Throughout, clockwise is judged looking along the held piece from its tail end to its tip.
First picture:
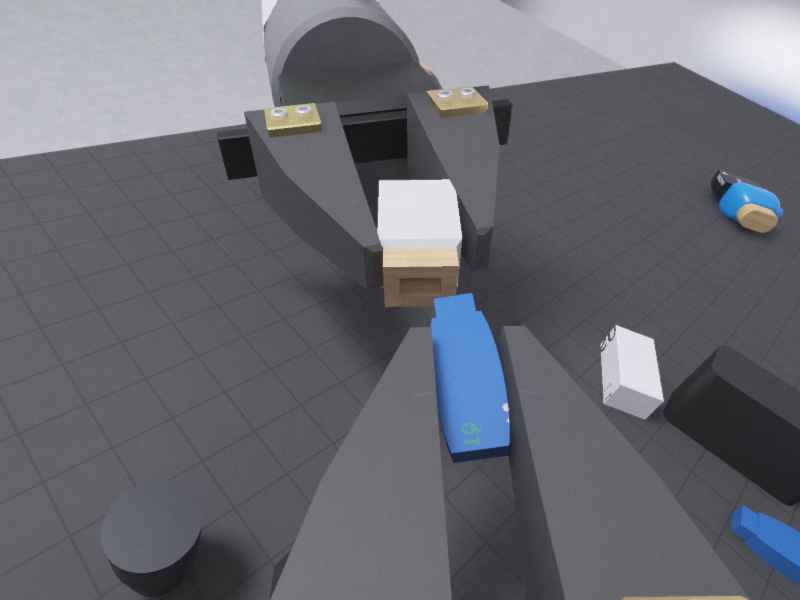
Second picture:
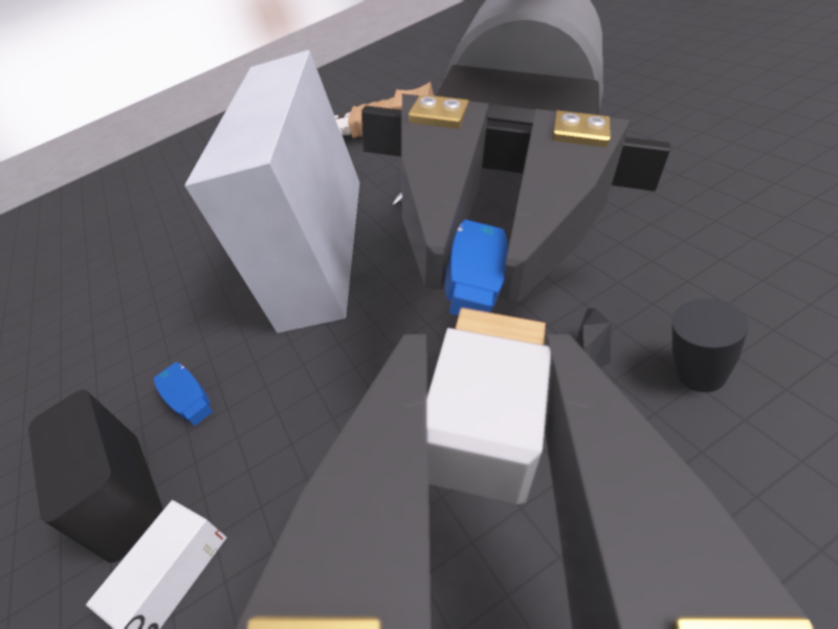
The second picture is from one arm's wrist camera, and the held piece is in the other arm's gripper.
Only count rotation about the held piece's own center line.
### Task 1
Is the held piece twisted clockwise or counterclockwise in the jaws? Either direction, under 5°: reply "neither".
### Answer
Counterclockwise
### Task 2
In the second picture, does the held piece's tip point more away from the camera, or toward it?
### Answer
Toward
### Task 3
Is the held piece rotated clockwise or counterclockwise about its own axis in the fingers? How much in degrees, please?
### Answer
8° counterclockwise
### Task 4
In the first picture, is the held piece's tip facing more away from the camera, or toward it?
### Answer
Away
